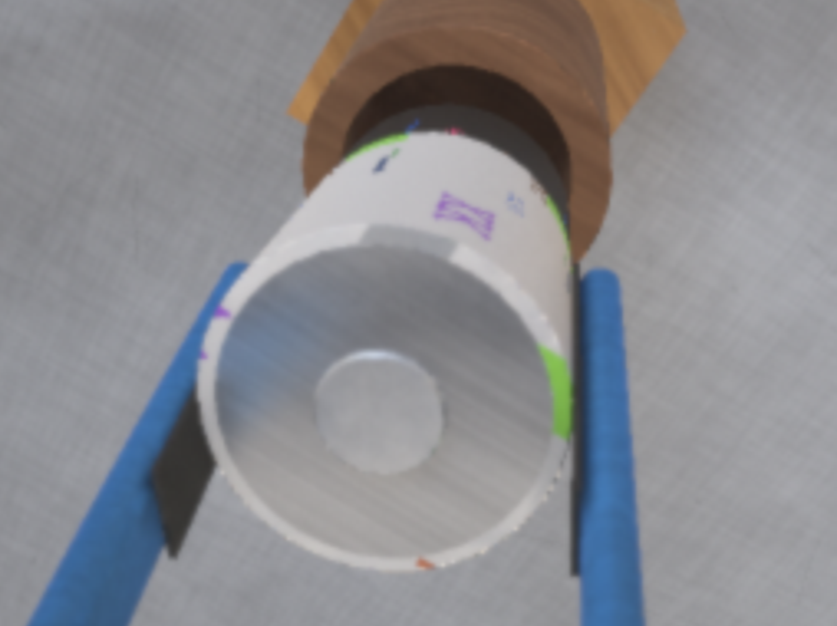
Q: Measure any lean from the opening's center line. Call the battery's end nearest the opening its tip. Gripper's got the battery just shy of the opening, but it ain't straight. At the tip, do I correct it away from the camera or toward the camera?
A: Toward
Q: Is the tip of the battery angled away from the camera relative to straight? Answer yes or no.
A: yes
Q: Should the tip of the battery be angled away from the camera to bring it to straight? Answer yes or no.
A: no
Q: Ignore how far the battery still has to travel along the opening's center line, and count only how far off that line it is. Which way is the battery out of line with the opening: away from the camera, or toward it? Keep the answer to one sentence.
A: It is out of line away from the camera.
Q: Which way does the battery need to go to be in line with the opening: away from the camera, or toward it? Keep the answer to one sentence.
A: It needs to go toward the camera.
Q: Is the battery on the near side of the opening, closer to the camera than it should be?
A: No
